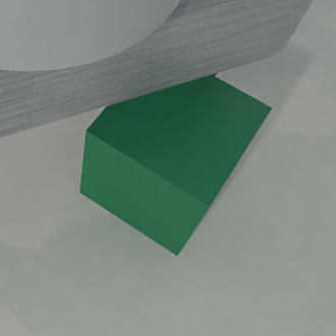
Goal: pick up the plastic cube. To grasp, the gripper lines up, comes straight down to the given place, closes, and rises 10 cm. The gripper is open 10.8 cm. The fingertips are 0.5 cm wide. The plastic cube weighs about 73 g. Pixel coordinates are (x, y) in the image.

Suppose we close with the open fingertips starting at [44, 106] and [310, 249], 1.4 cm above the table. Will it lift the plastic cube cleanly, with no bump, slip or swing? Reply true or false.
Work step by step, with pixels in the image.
Way in: clear.
The fingers overlap it by 2.9 cm from their tips.
Width at the pads: 4.3 cm
Once gripped, the pads press on it head-on.
Weight: about 73 g
Center of mass: [168, 153], 0.3 cm horizontally from the middle of where it's gripped
The pads can hold that.
Answer: true
